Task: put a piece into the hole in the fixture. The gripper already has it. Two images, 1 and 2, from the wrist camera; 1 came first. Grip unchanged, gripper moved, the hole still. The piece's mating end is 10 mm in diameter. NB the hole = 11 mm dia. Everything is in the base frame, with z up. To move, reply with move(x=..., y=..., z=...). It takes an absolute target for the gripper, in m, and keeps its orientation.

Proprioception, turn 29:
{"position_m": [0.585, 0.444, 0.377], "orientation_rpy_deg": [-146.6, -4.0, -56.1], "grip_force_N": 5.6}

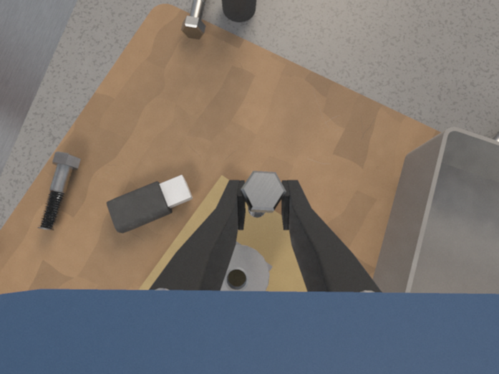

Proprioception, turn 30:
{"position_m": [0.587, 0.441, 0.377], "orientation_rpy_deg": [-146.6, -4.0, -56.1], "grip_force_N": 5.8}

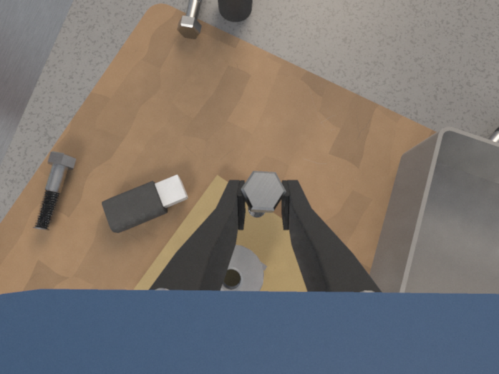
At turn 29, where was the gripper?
[0.585, 0.444, 0.377]

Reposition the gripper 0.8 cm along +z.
move(x=0.587, y=0.441, z=0.385)
